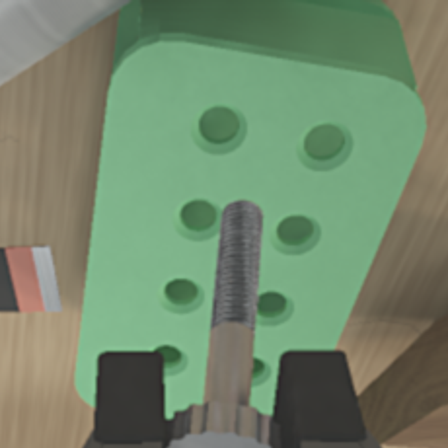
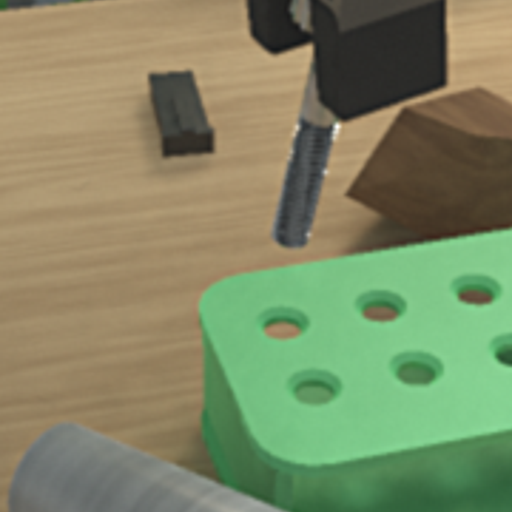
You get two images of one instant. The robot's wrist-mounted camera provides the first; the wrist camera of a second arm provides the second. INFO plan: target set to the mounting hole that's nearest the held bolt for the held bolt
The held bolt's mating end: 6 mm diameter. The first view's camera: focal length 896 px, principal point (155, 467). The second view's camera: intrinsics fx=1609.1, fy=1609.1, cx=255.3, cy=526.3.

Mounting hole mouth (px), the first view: (218, 129)
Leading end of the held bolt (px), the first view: (242, 214)
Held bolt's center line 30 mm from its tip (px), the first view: (227, 392)
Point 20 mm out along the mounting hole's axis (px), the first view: (219, 203)
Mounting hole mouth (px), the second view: (314, 386)
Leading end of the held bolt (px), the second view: (289, 238)
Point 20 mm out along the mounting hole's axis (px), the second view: (319, 286)
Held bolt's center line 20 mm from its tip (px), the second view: (317, 123)
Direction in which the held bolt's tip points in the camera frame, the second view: [-0.19, 0.70, 0.69]
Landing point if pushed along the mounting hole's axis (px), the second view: (285, 382)
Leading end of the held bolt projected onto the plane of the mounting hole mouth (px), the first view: (238, 107)
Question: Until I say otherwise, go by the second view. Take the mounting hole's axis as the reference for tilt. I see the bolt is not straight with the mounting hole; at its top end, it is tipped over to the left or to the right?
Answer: It is tipped to the right.
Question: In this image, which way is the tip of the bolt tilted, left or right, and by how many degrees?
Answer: Left, 10.1 degrees
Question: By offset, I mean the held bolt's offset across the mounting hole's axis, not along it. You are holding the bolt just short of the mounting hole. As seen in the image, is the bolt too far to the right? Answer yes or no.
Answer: No
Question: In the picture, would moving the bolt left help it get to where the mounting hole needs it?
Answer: No
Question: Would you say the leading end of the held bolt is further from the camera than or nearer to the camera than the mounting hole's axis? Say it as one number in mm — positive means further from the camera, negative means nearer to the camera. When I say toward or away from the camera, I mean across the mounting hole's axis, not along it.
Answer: 0.7
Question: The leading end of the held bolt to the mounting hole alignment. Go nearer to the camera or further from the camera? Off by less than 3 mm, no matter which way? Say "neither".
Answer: neither
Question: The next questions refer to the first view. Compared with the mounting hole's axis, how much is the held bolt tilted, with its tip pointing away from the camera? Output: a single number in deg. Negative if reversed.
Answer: -8.8
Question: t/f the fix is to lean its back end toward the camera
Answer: true
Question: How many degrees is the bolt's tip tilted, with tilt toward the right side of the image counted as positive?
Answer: 5.0°
